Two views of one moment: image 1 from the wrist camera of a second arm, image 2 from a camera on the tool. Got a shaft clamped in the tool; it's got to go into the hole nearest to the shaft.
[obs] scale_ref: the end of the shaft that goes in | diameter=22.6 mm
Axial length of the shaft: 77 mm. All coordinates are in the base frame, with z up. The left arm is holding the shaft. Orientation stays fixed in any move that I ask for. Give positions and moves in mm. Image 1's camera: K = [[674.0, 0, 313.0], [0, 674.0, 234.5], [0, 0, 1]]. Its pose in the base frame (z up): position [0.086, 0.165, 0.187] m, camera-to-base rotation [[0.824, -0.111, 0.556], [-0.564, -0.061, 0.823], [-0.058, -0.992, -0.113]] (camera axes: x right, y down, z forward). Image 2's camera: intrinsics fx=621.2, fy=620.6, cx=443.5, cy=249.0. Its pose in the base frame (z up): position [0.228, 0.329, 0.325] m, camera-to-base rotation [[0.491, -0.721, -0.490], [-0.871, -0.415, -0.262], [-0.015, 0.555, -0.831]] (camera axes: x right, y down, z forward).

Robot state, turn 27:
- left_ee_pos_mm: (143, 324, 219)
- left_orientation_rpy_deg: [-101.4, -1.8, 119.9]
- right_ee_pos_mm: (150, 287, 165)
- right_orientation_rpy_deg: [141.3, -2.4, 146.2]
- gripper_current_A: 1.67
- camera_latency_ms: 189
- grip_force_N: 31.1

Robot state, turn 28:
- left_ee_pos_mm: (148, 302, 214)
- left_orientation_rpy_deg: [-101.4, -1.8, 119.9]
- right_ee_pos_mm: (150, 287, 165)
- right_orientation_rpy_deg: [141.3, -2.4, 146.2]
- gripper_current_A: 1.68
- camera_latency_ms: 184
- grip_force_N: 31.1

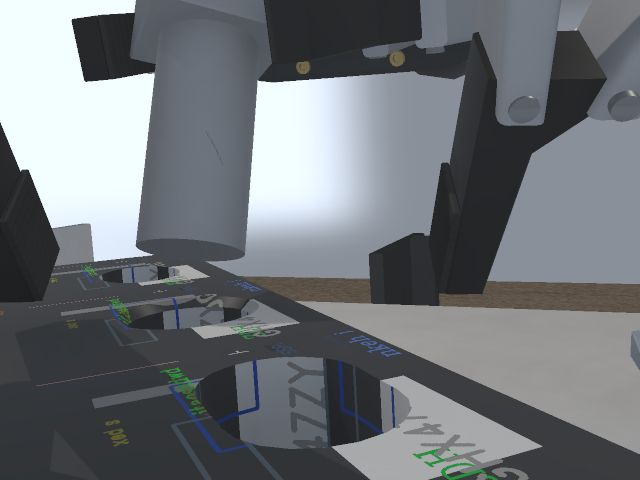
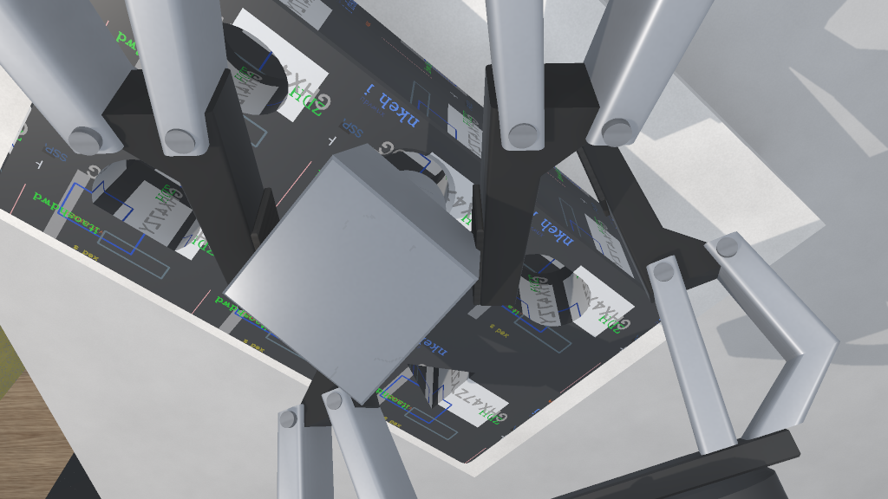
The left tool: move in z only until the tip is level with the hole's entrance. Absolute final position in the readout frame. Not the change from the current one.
(148, 302, 201)

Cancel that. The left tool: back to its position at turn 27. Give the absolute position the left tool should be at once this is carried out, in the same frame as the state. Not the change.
(143, 324, 219)

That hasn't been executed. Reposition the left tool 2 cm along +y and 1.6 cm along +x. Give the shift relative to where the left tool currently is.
(16, 20, 0)
